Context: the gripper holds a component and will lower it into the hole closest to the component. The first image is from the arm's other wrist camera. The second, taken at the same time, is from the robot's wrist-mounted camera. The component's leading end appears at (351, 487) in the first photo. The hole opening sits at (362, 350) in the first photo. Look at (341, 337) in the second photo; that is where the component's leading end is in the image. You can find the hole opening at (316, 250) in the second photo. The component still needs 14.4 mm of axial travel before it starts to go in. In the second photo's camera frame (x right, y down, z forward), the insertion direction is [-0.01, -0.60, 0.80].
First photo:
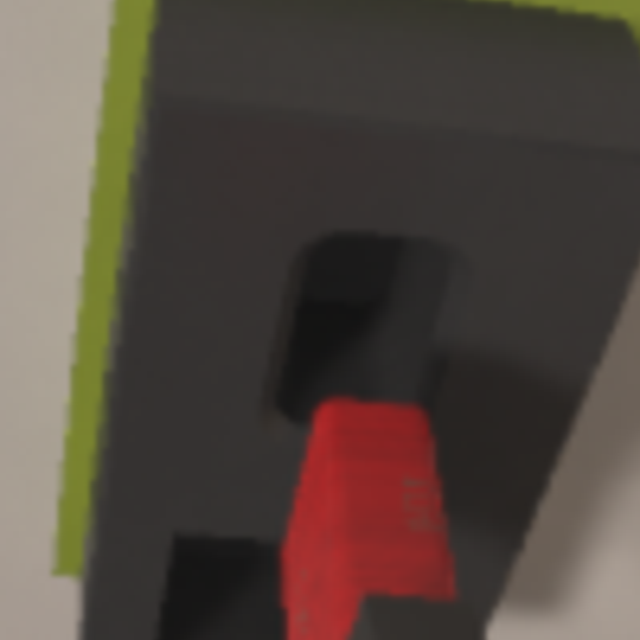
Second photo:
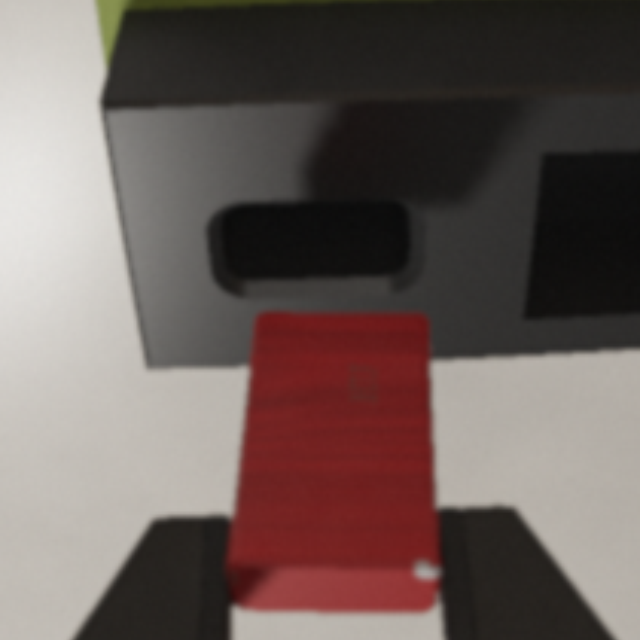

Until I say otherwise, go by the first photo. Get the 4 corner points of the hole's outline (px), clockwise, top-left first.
(315, 241), (462, 256), (403, 446), (270, 435)
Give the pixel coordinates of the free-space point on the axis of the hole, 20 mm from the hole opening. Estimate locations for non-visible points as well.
(379, 517)
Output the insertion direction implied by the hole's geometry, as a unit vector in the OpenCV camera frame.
[-0.05, -0.64, 0.76]
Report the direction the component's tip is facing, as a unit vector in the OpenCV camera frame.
[-0.06, -0.60, 0.80]
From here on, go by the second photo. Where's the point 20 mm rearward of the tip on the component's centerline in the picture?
(337, 469)
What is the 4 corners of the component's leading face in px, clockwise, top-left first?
(257, 311), (425, 311), (423, 361), (262, 360)
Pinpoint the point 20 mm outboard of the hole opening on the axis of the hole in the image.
(319, 363)
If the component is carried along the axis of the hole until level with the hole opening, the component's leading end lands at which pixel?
(338, 257)
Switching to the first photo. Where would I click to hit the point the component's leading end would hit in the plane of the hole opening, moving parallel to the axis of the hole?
(341, 370)
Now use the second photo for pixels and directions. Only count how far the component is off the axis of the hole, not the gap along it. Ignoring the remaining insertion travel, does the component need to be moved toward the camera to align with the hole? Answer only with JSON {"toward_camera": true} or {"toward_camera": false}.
{"toward_camera": true}
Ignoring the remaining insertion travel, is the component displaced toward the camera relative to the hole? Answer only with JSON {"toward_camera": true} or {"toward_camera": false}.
{"toward_camera": false}
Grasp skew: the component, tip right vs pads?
yes
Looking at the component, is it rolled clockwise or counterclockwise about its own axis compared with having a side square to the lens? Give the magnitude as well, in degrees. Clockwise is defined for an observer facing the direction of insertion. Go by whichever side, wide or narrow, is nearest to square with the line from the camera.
counterclockwise, 2 degrees
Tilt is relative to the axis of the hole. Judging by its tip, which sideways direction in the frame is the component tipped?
Right
